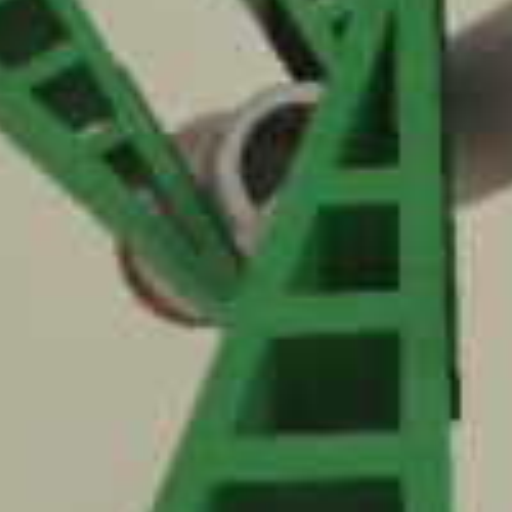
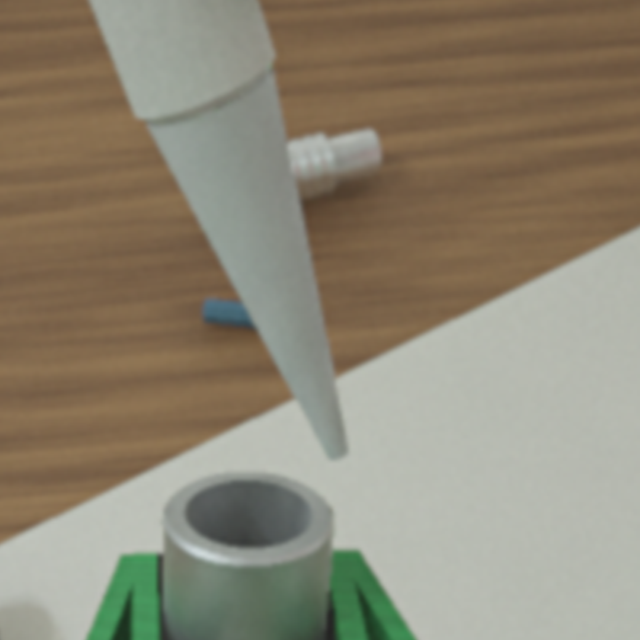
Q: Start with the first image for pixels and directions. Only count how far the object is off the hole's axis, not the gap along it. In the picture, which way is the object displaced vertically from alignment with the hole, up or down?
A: Down
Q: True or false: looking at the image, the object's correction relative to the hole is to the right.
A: True
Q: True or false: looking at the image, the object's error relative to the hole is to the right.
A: False
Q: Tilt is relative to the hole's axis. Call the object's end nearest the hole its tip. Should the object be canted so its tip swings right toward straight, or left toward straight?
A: Right
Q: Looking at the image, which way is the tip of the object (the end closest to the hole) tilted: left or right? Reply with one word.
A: left
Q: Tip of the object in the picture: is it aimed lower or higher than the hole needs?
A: lower
